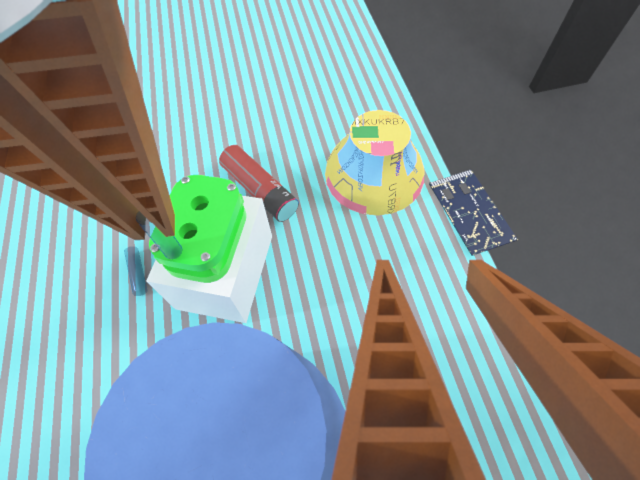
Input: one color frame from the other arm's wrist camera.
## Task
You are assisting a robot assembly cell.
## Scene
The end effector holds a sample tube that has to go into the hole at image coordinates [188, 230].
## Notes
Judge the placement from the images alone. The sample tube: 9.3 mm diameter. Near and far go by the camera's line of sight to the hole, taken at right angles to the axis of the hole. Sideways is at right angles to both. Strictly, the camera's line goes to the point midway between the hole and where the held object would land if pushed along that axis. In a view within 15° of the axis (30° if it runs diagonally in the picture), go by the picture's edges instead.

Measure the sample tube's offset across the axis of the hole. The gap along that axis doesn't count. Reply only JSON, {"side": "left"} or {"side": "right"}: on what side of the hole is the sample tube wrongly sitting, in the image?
{"side": "left"}
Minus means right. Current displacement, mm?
11.8 mm
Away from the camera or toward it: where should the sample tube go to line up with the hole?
Away from it
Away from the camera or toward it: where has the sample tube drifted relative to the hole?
Toward it
